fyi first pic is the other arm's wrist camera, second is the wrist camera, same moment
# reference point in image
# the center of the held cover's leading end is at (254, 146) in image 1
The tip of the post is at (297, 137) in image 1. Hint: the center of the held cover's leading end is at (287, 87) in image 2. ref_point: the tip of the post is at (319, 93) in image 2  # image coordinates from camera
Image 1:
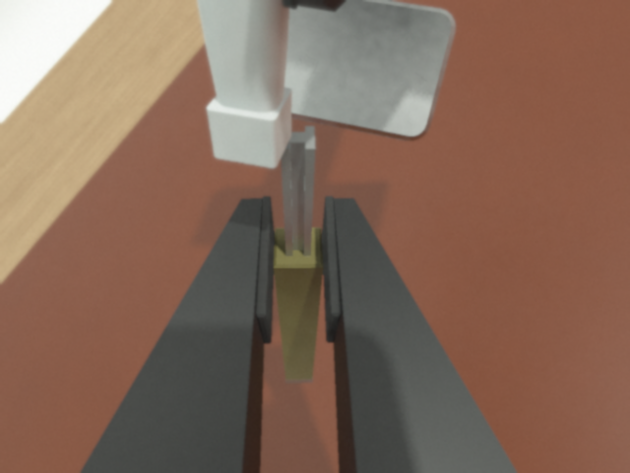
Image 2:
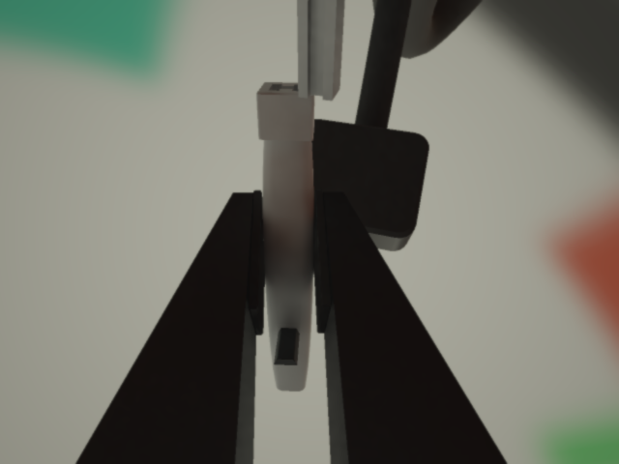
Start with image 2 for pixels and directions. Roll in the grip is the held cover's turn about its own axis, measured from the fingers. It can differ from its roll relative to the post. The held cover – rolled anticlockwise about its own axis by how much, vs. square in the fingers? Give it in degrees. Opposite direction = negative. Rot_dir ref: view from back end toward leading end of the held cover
5
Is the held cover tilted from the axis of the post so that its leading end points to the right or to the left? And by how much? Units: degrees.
1° right
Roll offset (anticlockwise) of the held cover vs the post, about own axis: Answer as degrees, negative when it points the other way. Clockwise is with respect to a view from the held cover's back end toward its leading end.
-14
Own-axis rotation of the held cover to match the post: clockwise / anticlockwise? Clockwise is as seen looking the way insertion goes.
Anticlockwise
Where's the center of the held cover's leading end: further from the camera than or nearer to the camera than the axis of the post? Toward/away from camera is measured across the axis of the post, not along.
Further
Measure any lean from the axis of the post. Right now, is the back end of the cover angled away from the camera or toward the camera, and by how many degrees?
Toward the camera, 8 degrees
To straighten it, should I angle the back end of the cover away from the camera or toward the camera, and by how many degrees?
Away from the camera, 8 degrees
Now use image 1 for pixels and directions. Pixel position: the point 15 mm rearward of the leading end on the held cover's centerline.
(247, 49)
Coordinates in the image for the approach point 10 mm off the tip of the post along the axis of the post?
(297, 83)
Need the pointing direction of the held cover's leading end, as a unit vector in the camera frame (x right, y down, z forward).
[-0.06, 0.69, 0.73]
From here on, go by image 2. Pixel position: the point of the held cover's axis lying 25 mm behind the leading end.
(288, 210)
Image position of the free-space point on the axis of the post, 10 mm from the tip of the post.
(318, 147)
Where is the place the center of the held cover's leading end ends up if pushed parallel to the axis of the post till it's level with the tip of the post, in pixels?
(286, 82)
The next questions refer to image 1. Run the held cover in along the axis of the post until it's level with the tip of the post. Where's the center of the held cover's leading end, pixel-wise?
(254, 150)
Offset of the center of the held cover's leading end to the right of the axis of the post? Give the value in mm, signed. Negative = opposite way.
-7.1
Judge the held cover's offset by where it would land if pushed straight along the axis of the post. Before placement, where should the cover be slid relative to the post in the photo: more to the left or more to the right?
It should be slid more to the right.
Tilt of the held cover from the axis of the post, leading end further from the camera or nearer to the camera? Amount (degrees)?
8° nearer
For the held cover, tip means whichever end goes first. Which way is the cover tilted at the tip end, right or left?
Left
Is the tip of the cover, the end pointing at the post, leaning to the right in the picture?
No
